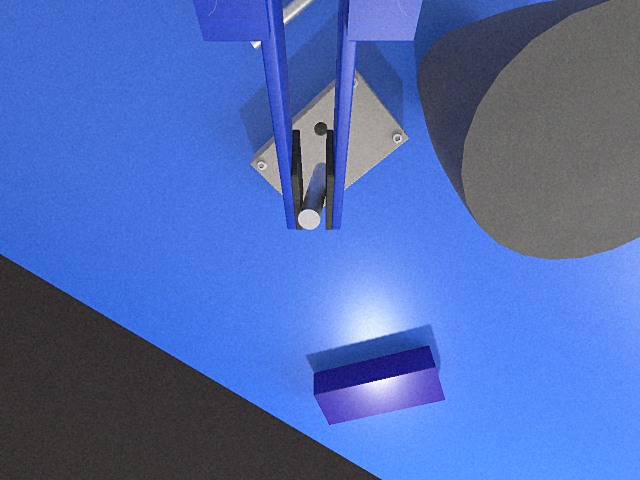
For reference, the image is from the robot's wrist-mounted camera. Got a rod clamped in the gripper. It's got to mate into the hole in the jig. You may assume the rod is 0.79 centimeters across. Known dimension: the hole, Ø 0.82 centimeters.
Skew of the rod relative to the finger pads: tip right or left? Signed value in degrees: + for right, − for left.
+5

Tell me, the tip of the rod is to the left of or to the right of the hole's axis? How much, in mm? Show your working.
Tip at (322, 170), hole at (320, 128)
Gap along the axis ≈ 69.3 mm
Pushed straight in, it lands at (321, 130)
Its miss has a component of 1.1 px right
Scale that way ≈ 1.62 px/mm
Offset = 1.1 / 1.62 = 0.7 mm
Final answer: 0.7 mm right

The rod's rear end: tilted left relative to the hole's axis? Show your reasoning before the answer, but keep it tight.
Tip at (322, 170)
50 mm back along its center line: (310, 214)
If it were straight, that would be at (322, 219)
The difference has a component of 11.8 px left
At about 2.75 px/mm, that's 11.8 / 2.75 = 4.3 mm
Its rear end leans asin(4.3 / 50) = 5° that way, so its tip points right
Final answer: Yes

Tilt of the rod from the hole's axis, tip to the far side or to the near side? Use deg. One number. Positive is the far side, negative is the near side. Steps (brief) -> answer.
If it were straight, the rod would be seen about 21° from end-on
It's seen about 19° from end-on
Its rear end leans 21 - 19 = 2° to the near side, so its tip points to the far side
Final answer: +2

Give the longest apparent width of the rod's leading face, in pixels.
17

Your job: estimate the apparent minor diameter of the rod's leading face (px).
16

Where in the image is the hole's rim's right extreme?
(327, 128)

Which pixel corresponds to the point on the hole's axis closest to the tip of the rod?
(320, 168)
